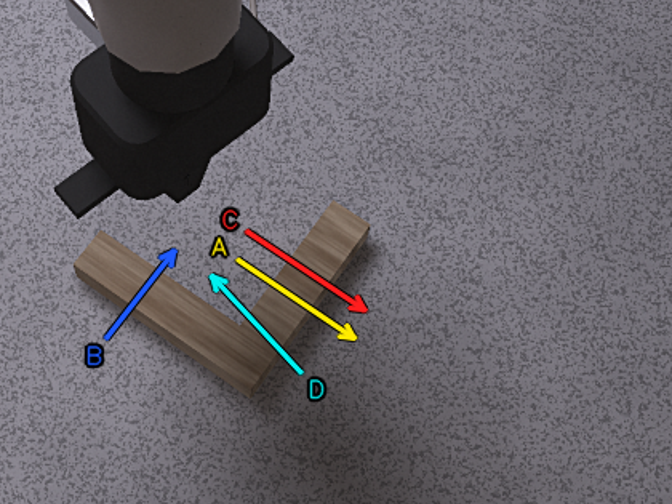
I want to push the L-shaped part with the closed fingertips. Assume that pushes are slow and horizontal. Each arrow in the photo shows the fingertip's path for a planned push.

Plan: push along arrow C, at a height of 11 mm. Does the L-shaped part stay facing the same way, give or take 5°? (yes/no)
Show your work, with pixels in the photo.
The push goes from (247, 231) to (364, 309).
In the photo, it goes mostly right.
The center of mass is at (230, 299).
The push's line passes above the center of mass.
Pushing right, above the center of mass, turns it clockwise.
Answer: no
